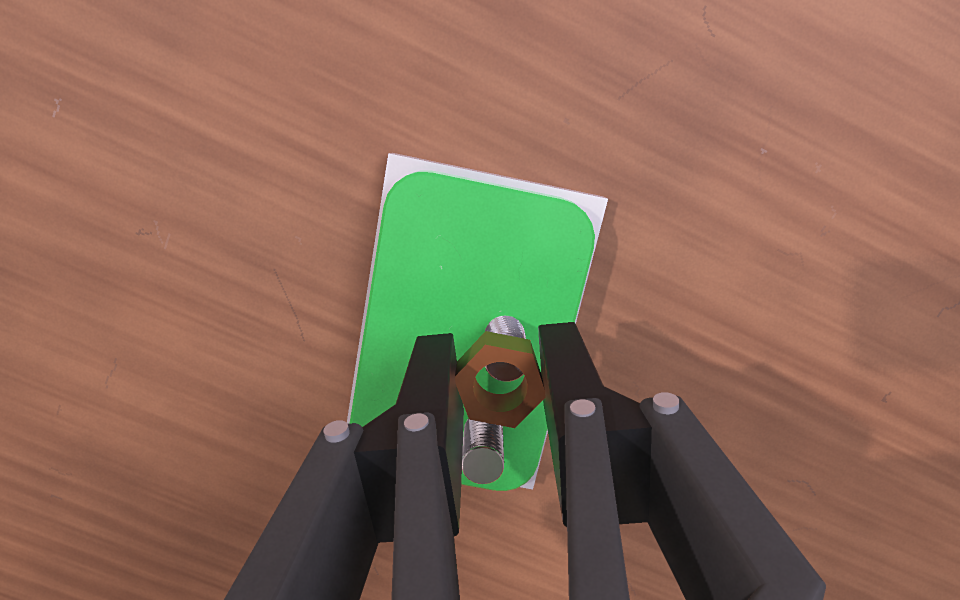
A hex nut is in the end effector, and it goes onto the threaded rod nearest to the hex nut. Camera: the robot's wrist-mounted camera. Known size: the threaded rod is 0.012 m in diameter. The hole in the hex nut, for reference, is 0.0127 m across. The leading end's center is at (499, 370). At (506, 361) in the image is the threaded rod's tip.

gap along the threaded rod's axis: 0.0046 m
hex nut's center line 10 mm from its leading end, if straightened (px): (500, 386)
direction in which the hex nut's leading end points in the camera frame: [0.02, -0.28, 0.96]
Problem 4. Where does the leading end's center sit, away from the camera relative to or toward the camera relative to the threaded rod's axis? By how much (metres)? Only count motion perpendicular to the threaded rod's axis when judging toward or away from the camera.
away, 0.0006 m
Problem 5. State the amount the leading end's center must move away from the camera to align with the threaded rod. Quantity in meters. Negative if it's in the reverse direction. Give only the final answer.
-0.0006
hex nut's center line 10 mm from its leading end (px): (500, 386)
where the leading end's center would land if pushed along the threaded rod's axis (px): (499, 363)
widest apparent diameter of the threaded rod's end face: 45 px
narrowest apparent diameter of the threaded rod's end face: 42 px
